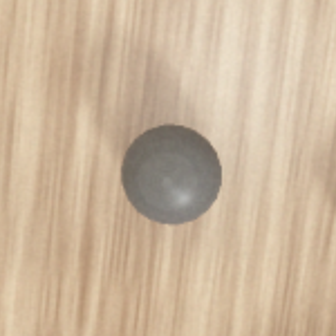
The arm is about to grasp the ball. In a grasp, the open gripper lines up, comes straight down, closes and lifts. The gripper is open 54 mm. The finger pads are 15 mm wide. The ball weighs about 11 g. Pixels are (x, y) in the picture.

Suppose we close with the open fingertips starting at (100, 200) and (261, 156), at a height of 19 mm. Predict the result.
It's held firmly, and lifts cleanly.
